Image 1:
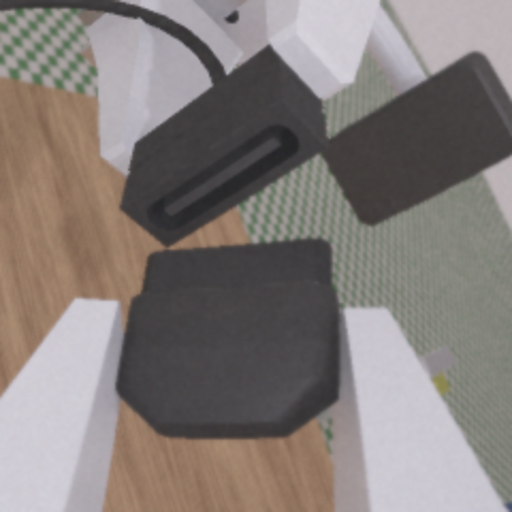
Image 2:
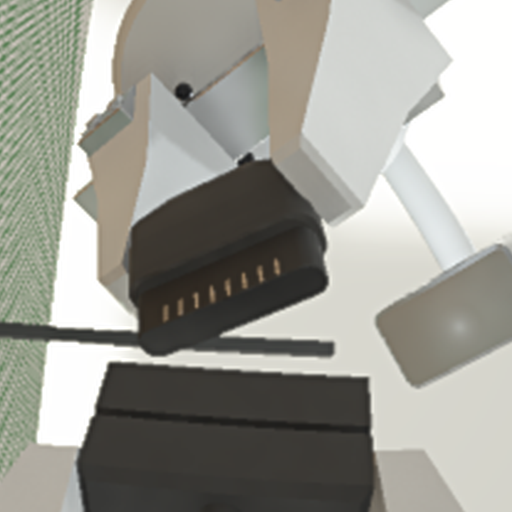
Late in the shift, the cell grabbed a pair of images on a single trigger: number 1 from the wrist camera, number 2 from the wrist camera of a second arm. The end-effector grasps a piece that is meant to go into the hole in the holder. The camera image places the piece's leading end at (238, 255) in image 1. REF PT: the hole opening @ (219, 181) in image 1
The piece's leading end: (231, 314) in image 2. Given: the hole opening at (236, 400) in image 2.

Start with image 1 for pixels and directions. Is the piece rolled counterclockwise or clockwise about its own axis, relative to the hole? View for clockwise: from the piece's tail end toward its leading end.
clockwise

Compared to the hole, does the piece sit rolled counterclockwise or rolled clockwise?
clockwise

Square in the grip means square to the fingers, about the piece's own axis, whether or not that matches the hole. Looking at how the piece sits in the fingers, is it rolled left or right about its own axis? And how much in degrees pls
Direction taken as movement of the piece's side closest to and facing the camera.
15 deg left

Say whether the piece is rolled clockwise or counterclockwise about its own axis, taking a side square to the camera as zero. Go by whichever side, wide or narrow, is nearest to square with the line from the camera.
counterclockwise

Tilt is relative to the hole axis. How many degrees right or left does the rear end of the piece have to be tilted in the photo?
2° right.

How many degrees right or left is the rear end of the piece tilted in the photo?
2° left.

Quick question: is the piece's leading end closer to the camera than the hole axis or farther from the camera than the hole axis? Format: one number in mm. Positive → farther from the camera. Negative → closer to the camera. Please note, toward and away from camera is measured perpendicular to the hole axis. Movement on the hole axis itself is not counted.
+7

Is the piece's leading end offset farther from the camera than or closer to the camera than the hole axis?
farther

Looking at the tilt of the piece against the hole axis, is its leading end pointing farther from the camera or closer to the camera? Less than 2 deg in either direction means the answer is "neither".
closer
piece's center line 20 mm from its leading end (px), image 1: (228, 355)
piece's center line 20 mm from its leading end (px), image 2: (222, 237)
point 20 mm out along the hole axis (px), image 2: (246, 323)
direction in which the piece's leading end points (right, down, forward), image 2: [0.00, 0.62, -0.78]
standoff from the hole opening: 12 mm
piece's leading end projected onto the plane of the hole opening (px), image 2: (224, 360)
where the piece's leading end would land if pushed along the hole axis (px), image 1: (239, 212)

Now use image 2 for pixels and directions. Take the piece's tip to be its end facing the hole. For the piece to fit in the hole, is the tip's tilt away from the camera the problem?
Yes

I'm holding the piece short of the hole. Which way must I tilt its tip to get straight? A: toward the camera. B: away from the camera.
A
